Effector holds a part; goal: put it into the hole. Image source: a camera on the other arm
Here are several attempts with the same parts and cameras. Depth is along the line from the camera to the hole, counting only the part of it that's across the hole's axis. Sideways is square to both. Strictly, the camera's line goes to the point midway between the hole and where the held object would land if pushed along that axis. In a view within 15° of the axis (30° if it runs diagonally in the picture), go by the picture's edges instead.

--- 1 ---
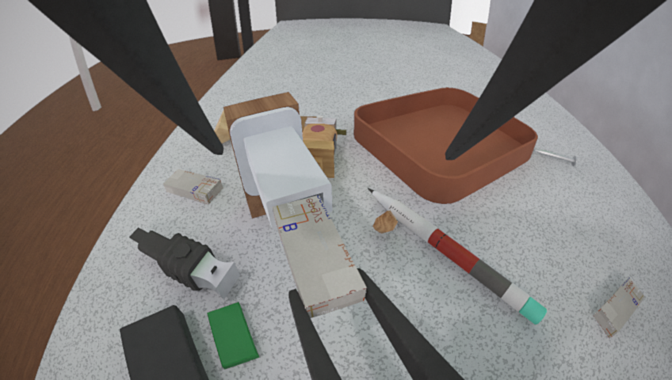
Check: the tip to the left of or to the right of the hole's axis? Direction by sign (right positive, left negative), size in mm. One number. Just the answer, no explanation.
-1.9
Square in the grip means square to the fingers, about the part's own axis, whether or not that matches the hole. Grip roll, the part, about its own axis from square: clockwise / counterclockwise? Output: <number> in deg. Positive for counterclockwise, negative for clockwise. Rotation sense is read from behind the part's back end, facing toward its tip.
5
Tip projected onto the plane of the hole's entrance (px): [296, 207]
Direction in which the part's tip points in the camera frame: [-0.35, -0.61, 0.71]
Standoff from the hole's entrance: 0.9 mm

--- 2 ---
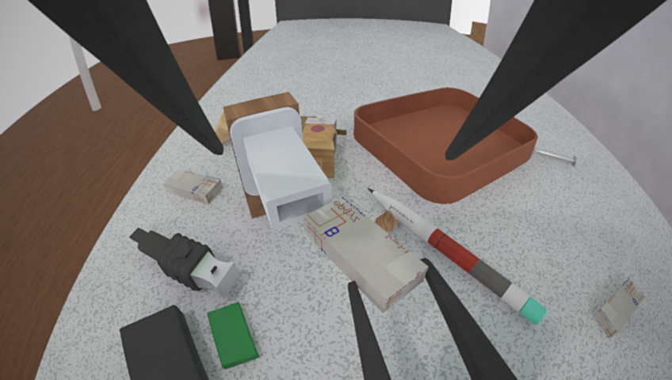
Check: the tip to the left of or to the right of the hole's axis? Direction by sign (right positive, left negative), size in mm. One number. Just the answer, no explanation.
7.1
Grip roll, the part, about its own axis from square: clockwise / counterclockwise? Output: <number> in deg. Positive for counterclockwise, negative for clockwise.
-9
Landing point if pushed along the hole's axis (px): [317, 203]
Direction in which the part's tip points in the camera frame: [-0.61, -0.50, 0.62]
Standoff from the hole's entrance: 7.3 mm

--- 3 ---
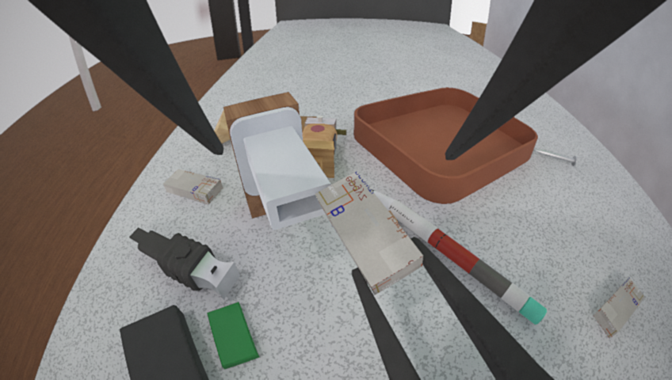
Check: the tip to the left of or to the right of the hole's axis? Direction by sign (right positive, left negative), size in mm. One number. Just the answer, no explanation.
17.8
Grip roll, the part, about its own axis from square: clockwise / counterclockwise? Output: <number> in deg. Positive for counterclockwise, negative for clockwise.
0
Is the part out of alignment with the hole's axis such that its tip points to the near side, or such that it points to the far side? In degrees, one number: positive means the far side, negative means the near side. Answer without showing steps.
-4
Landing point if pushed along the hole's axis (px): [337, 188]
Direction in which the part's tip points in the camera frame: [-0.43, -0.63, 0.65]
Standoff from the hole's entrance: 0.6 mm

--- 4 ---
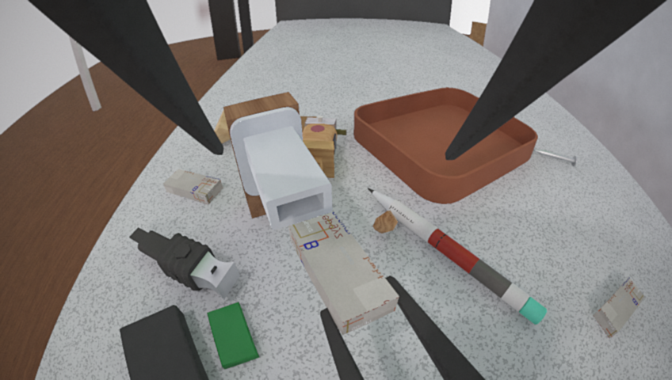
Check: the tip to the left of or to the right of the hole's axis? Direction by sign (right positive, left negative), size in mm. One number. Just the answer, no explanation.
0.4
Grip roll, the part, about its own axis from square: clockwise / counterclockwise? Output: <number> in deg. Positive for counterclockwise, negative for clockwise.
-16
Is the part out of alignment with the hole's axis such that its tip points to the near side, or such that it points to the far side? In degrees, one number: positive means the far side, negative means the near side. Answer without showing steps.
3
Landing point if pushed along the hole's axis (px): [304, 212]
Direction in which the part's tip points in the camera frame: [-0.44, -0.53, 0.73]
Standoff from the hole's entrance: 9.2 mm

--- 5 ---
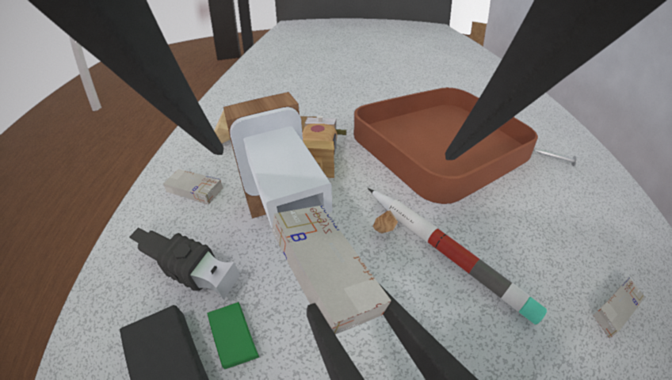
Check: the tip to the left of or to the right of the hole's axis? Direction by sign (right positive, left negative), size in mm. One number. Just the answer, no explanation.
-3.3
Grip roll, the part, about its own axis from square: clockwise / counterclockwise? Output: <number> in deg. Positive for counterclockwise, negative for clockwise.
0
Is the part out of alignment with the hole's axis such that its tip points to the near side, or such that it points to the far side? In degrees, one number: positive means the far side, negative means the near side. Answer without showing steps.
-2
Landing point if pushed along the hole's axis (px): [289, 201]
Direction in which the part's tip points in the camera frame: [-0.47, -0.59, 0.65]
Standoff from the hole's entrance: 10.4 mm

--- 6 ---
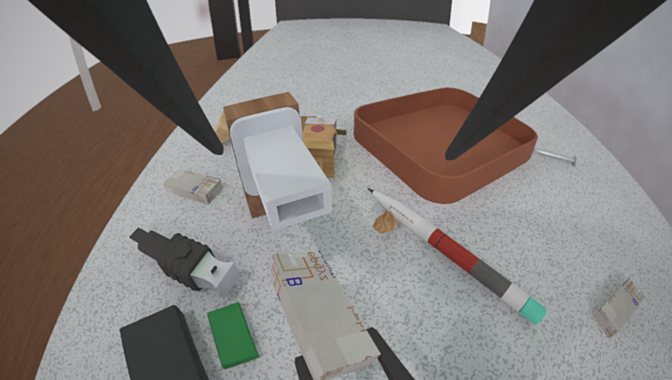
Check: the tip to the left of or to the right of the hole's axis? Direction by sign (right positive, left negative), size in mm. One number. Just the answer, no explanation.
-11.6
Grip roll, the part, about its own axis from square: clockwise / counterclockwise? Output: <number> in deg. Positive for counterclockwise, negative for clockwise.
-21
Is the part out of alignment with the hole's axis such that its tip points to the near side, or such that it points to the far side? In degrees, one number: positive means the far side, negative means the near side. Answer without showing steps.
1
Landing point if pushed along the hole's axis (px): [278, 223]
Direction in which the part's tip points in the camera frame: [-0.42, -0.58, 0.70]
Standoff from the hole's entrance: 21.4 mm

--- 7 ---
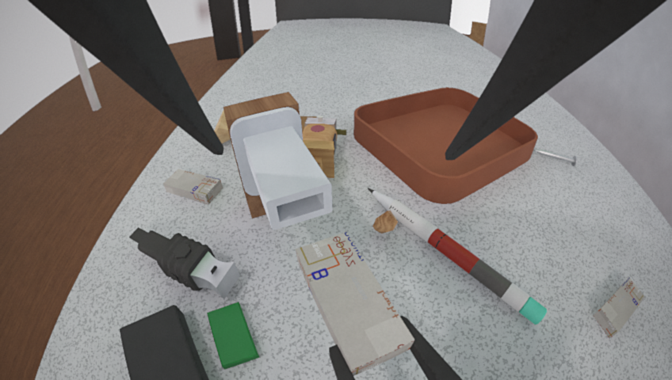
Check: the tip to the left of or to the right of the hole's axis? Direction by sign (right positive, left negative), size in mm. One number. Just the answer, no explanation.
0.0
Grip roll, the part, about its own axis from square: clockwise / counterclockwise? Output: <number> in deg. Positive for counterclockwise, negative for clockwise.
0
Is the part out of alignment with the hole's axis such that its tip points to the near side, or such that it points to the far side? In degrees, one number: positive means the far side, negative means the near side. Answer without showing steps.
0
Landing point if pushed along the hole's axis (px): [301, 207]
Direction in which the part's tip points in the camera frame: [-0.40, -0.60, 0.70]
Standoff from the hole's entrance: 23.9 mm

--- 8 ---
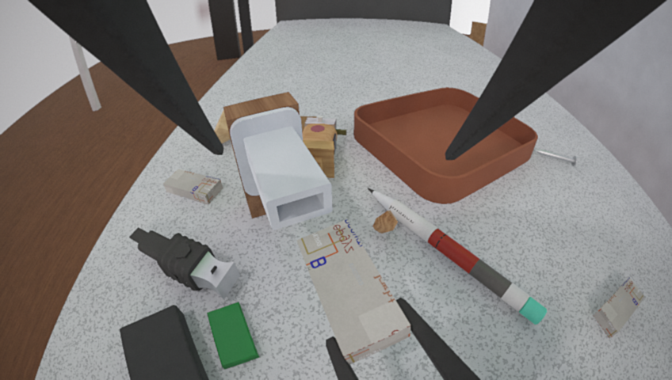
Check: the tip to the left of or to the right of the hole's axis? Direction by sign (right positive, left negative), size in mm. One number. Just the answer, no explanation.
2.7
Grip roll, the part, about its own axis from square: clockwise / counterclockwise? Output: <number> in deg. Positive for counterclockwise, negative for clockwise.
-5
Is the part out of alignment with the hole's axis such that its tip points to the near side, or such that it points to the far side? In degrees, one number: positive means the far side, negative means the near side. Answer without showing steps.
5
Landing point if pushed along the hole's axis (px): [305, 202]
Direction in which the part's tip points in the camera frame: [-0.35, -0.56, 0.75]
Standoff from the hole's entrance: 21.0 mm
